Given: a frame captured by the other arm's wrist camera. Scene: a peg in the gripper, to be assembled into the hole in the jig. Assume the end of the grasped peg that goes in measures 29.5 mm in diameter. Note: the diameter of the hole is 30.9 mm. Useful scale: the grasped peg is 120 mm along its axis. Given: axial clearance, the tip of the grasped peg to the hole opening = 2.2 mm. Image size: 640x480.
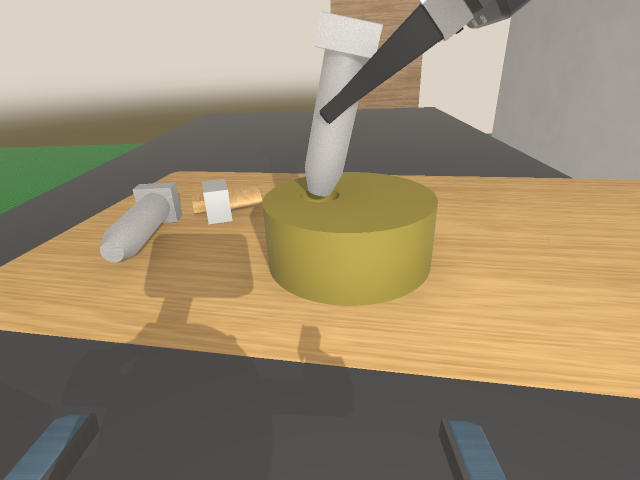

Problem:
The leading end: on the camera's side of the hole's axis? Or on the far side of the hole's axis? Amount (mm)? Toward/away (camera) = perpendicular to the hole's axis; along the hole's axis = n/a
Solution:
Hard to tell from this view: somewhere between 2 mm to the camera's side and 9 mm to the far side. A closer look or another angle would help.
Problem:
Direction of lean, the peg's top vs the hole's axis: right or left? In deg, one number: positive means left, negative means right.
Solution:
-12
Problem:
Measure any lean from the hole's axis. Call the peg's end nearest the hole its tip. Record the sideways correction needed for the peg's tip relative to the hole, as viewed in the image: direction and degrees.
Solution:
Right, 12°
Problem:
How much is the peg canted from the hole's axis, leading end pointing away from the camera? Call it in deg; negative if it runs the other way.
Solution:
+4
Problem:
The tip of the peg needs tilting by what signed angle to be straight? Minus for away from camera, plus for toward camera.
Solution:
+4°
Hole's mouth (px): (319, 195)
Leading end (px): (319, 191)
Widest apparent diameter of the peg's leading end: 23 px
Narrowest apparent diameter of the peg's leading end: 9 px
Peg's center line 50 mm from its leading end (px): (331, 128)
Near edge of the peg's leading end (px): (319, 195)
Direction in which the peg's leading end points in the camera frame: [-0.18, 0.85, 0.49]
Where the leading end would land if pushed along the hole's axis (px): (319, 193)
